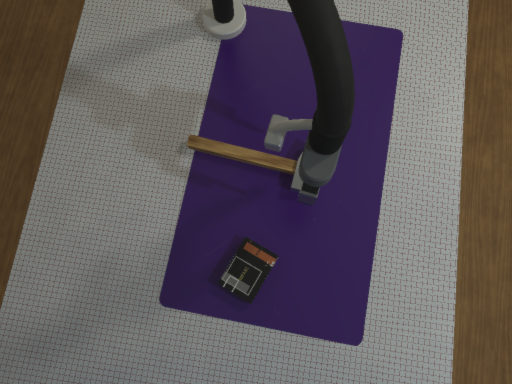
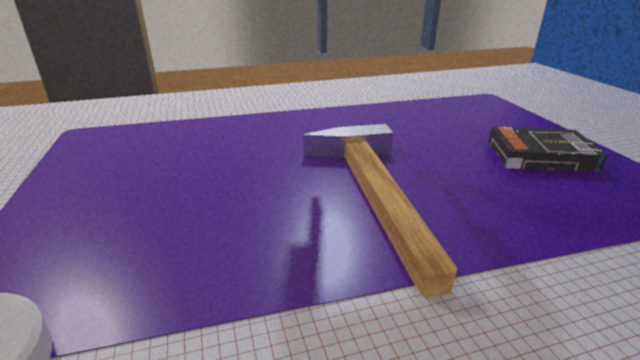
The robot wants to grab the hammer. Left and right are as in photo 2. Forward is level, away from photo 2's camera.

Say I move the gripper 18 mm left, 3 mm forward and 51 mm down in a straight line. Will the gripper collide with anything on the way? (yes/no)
no
